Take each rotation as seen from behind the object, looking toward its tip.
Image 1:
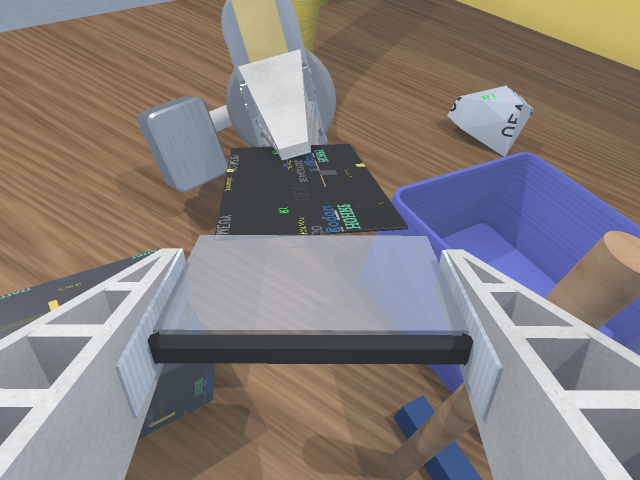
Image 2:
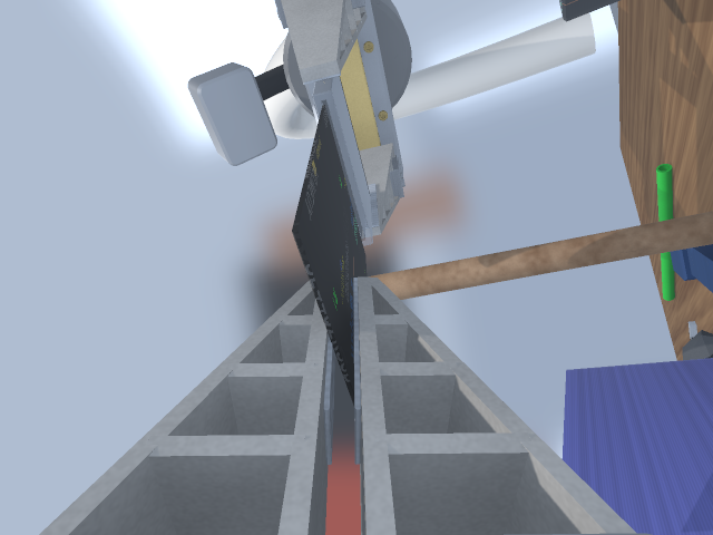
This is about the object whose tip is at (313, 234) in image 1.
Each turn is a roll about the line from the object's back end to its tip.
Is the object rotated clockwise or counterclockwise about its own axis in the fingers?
Counterclockwise
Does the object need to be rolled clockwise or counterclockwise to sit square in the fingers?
Clockwise
